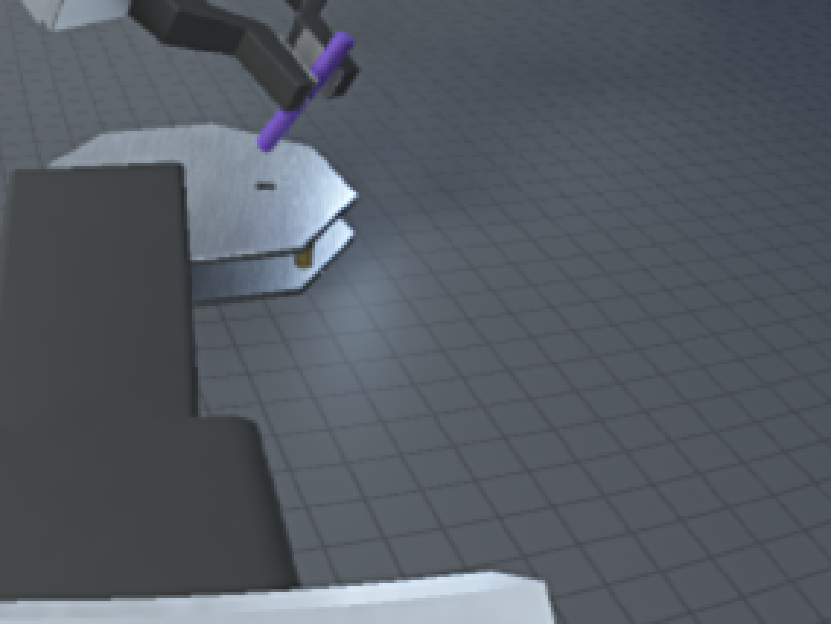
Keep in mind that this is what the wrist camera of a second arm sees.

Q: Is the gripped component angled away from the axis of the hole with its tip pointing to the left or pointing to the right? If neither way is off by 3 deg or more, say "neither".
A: Left
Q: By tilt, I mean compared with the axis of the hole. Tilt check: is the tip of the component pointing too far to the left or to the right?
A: left
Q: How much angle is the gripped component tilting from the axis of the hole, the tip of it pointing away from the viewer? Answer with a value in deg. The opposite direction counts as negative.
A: 2
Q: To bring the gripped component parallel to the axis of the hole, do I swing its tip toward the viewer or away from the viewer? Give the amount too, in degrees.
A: Toward, 2 deg
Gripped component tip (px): (261, 147)
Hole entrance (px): (265, 186)
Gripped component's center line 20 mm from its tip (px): (302, 94)
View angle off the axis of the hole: 65 deg
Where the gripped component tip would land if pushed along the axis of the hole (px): (260, 183)
